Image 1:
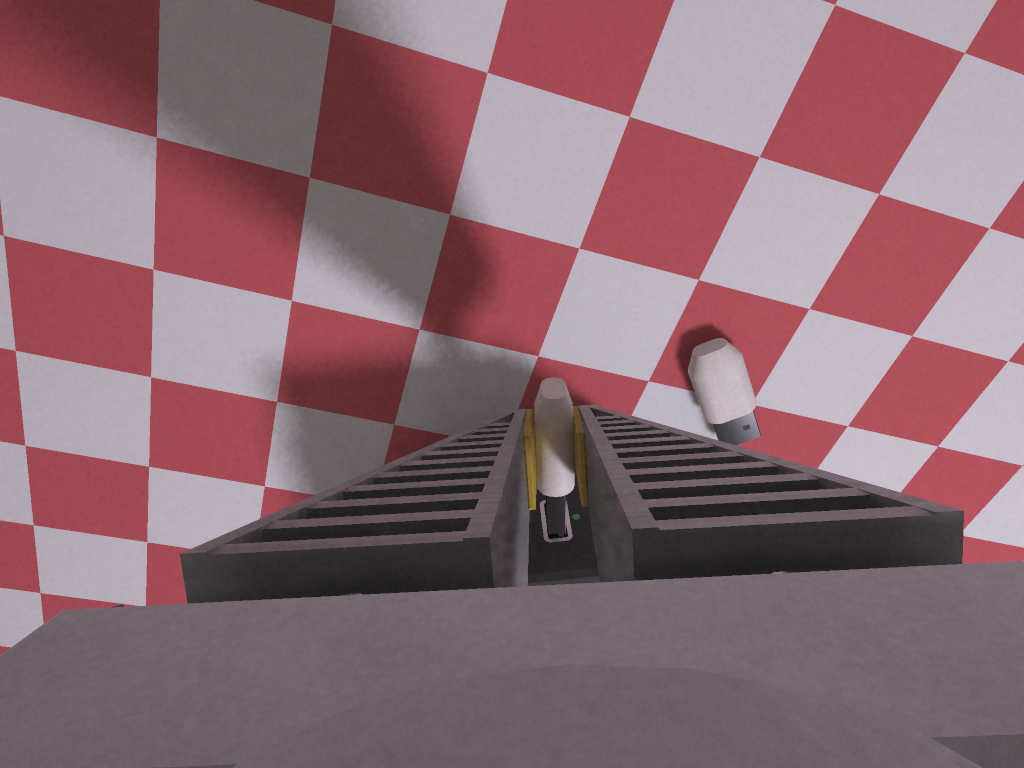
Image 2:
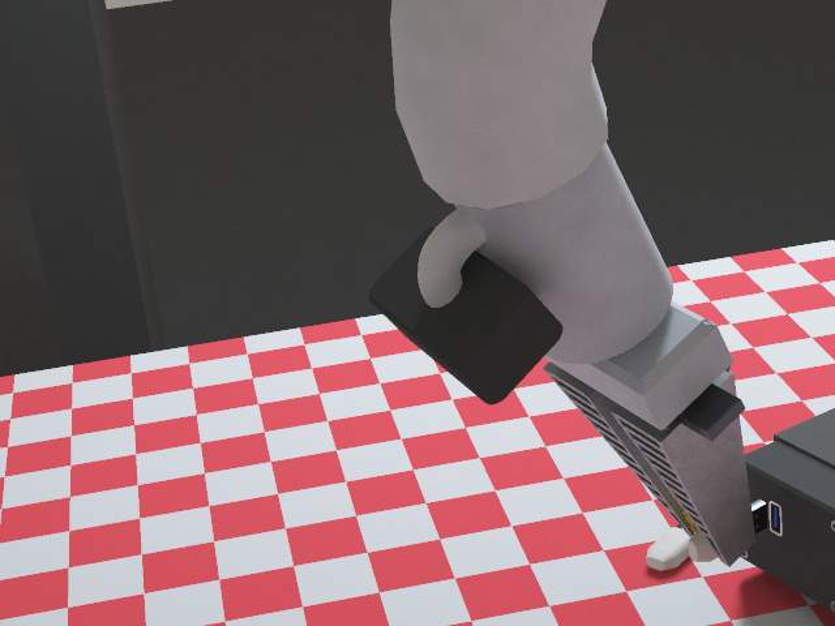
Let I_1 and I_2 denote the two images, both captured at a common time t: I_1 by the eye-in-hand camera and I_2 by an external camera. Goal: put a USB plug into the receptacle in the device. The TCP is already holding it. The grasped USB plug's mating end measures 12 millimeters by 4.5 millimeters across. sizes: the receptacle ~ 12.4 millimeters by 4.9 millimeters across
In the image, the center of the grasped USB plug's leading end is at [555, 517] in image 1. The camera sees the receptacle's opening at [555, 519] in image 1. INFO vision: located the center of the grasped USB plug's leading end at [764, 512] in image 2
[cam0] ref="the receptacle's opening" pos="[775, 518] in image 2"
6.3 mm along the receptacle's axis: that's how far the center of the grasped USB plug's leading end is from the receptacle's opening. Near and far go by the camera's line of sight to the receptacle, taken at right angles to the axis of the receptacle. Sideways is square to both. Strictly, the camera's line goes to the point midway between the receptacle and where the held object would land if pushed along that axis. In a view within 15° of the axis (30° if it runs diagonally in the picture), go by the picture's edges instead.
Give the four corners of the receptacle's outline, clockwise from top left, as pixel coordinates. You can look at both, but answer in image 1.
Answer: [543, 503], [562, 501], [568, 537], [548, 539]
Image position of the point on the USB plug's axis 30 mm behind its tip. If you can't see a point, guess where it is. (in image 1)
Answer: [553, 412]
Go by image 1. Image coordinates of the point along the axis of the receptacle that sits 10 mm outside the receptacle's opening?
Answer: [553, 491]
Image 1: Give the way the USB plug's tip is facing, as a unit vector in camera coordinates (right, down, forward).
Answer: [0.04, 0.87, 0.49]
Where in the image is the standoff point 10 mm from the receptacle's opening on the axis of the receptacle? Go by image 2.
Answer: [757, 527]
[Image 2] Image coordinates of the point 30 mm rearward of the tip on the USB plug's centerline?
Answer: [705, 544]
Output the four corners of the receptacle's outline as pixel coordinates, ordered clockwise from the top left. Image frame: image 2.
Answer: [771, 502], [779, 507], [780, 534], [771, 529]
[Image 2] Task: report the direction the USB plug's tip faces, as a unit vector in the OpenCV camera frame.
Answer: [0.85, -0.37, 0.37]
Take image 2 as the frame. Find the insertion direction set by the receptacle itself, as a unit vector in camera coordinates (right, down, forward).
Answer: [0.84, -0.29, 0.46]
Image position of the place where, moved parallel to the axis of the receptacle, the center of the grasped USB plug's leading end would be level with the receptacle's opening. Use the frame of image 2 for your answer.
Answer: [775, 507]
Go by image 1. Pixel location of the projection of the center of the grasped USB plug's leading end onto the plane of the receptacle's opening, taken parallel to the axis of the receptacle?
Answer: [557, 535]
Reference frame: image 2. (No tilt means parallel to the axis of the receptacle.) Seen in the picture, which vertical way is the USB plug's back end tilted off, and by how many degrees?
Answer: Down, 3°
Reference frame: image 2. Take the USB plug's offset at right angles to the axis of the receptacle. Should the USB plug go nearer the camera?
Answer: No
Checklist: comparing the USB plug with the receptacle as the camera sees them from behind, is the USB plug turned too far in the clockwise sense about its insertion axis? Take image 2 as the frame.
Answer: Yes
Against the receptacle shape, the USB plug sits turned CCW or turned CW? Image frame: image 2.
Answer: CW
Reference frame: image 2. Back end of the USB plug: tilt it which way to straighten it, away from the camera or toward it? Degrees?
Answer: Toward the camera, 6°
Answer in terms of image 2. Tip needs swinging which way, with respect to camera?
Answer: Away from the camera.
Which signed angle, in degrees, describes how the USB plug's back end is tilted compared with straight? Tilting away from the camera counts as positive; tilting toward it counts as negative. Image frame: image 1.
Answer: +6°
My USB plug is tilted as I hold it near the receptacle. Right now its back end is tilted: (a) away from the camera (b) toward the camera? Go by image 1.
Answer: a
